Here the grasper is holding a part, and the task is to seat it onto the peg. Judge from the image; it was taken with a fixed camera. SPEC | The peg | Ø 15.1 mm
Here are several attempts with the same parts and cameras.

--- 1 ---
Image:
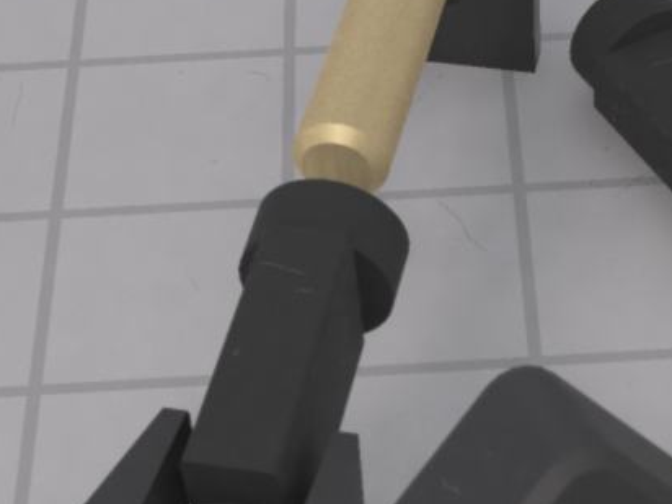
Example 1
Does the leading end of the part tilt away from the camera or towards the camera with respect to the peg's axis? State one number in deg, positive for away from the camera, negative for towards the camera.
-4
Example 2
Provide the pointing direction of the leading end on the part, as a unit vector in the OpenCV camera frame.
[0.20, -0.74, 0.65]

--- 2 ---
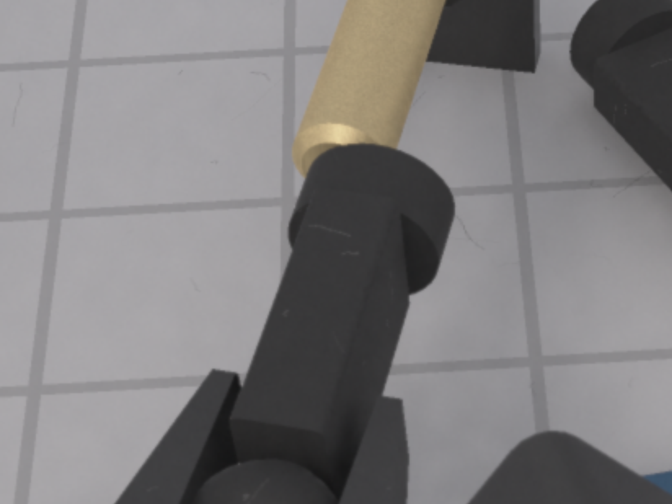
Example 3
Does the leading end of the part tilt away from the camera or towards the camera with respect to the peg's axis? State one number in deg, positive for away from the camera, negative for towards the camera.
-5
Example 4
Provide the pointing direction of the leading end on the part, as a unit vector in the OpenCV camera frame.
[0.22, -0.75, 0.63]

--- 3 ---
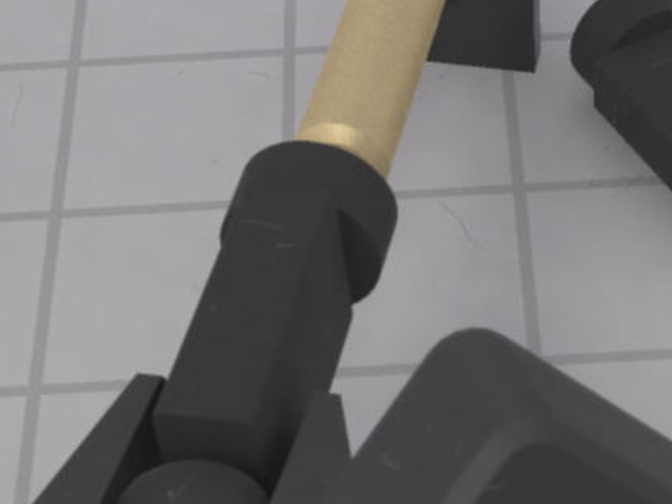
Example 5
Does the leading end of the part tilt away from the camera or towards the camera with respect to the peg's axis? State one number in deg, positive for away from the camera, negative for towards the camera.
0
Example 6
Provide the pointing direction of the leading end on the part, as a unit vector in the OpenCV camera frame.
[0.20, -0.69, 0.70]

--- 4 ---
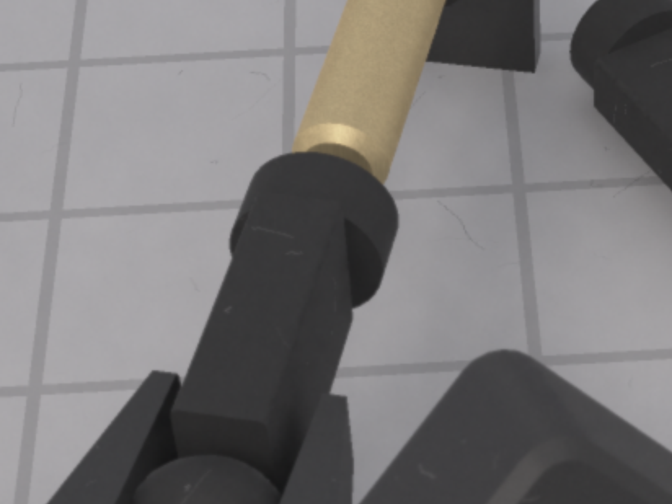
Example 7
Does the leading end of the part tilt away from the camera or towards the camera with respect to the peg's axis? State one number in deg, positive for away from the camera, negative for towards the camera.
0
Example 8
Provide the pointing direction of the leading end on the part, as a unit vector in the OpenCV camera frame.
[0.20, -0.69, 0.70]
